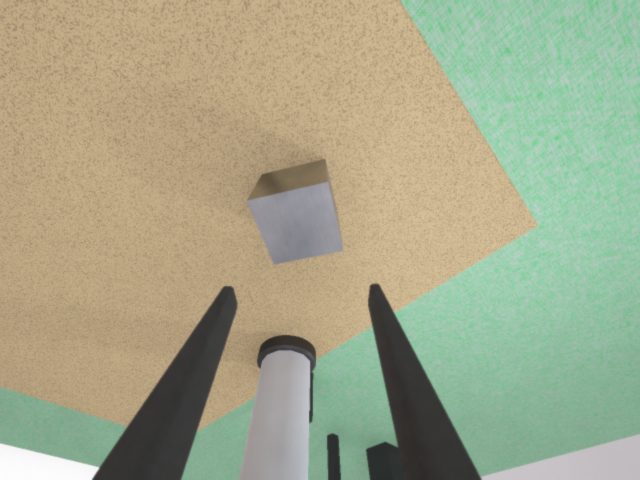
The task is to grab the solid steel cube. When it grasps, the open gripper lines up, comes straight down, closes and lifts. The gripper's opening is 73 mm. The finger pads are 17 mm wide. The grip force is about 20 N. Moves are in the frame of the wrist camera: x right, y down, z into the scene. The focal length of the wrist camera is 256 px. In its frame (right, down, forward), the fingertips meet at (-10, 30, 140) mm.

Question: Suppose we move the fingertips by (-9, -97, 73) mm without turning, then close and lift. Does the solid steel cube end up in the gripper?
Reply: No.

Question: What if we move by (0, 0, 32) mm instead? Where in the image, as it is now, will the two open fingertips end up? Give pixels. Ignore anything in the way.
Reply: (251, 285) and (359, 284)

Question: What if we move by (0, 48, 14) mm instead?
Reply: (243, 371) and (364, 369)

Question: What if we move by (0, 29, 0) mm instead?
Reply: (235, 348) and (368, 346)

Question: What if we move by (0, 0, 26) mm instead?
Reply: (248, 287) and (361, 285)

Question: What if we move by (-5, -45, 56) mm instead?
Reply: (252, 221) and (347, 220)

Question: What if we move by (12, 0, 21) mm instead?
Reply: (266, 288) and (381, 286)

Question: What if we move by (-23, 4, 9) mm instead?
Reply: (202, 299) and (326, 297)

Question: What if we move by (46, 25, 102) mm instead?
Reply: (319, 299) and (396, 298)
